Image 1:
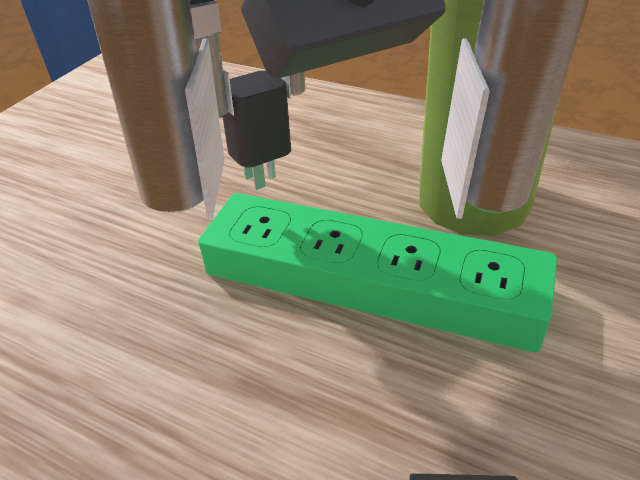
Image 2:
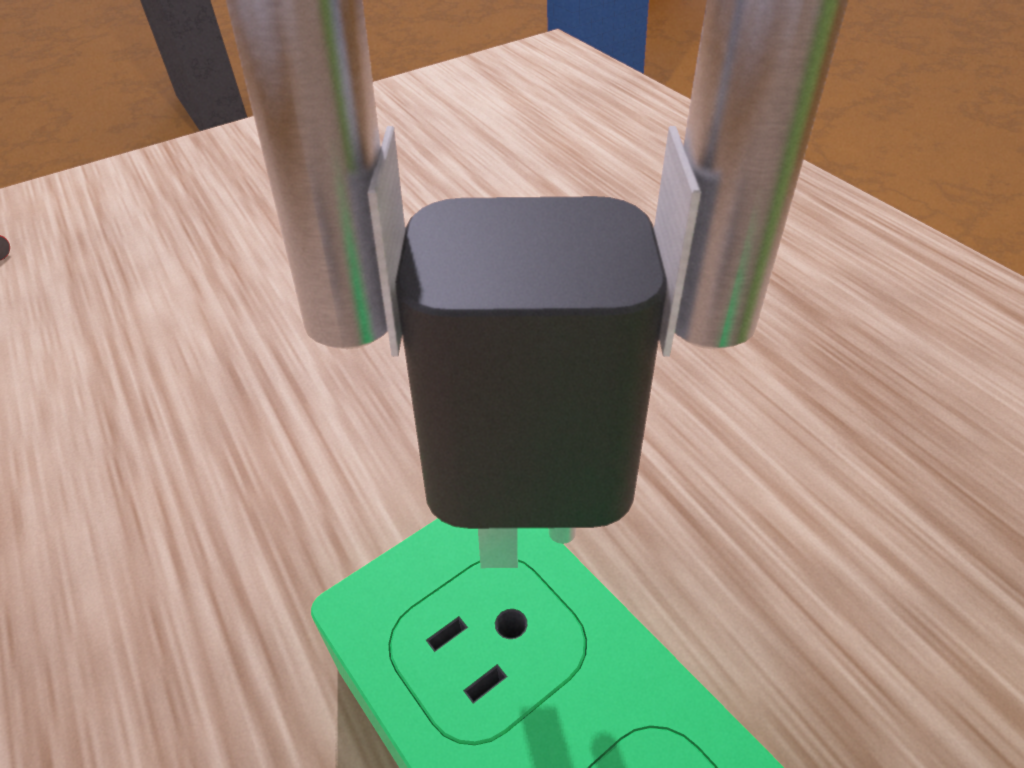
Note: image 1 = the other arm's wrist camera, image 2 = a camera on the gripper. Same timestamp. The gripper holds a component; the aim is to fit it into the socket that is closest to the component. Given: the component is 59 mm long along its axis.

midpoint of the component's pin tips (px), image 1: (263, 180)
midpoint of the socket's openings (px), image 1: (260, 225)
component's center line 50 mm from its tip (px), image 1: (253, 100)
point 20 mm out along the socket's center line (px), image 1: (256, 199)
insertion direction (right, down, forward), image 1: [0.05, 0.74, 0.67]
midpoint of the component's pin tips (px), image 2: (528, 534)
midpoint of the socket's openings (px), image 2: (487, 641)
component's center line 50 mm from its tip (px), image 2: (529, 307)
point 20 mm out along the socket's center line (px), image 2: (478, 589)
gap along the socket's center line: 25.1 mm
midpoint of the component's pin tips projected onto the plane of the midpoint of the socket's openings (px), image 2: (533, 604)
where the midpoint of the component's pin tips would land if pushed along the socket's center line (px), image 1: (267, 213)
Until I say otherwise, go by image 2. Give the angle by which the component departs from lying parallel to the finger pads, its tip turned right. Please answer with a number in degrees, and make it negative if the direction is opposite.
1
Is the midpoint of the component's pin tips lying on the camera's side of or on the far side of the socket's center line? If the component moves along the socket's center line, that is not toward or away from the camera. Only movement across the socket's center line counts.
far side
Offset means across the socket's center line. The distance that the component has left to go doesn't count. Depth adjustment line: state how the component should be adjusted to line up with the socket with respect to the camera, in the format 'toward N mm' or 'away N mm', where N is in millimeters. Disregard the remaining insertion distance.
toward 6.5 mm
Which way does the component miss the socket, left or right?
right
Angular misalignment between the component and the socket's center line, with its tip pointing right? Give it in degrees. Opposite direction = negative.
-3
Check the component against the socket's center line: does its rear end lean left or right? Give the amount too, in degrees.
right, 3 deg
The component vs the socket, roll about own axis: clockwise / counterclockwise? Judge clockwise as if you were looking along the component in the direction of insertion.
clockwise
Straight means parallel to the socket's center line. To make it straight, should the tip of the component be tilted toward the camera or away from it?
The tip should be tilted 2° away from the camera.
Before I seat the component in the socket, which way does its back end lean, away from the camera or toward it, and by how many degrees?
Away from the camera, by 2 degrees.
